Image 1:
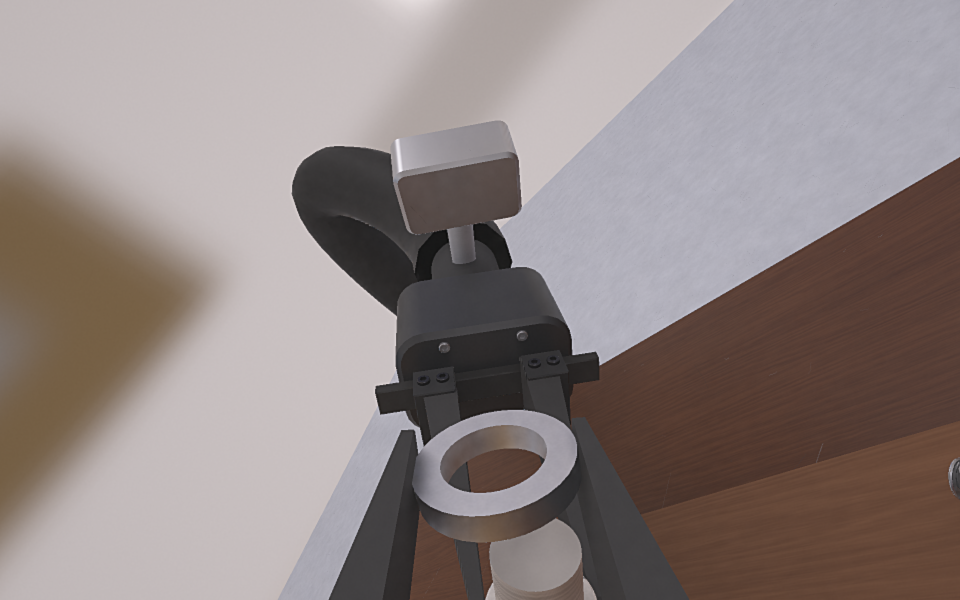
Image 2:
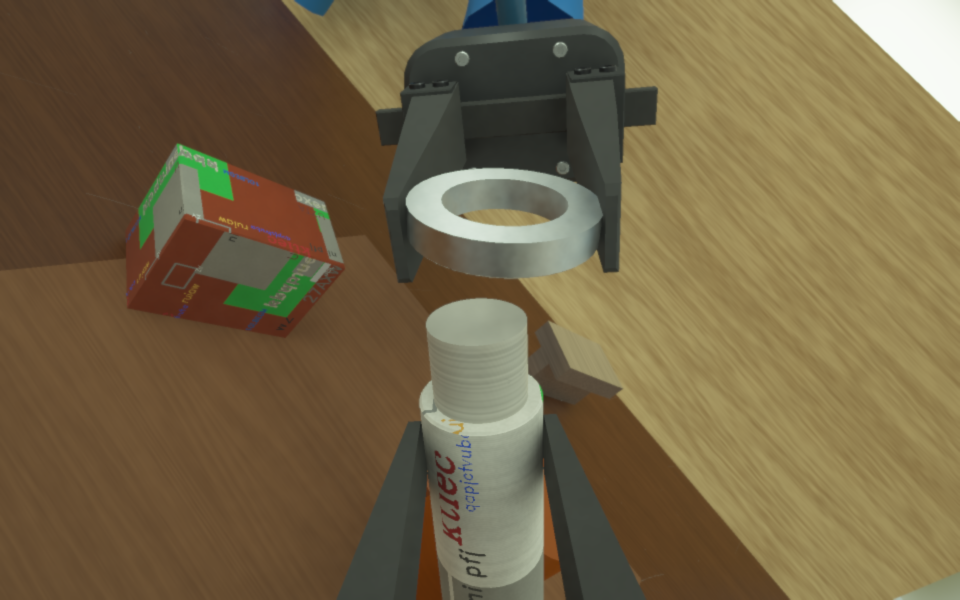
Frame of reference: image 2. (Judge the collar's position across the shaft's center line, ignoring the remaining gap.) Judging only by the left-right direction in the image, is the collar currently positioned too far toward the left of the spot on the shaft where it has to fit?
No
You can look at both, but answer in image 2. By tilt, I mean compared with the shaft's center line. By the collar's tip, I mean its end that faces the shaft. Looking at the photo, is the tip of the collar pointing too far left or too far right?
It's pointing too far left.
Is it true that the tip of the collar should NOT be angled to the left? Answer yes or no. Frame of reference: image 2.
yes
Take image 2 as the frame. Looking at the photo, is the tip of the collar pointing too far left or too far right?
It's pointing too far left.
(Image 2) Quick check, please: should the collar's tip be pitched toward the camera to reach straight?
Yes
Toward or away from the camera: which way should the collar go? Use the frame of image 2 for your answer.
Away from the camera
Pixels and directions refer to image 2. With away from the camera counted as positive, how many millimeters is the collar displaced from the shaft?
-2.7 mm
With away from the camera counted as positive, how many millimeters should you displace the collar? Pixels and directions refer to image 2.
2.7 mm
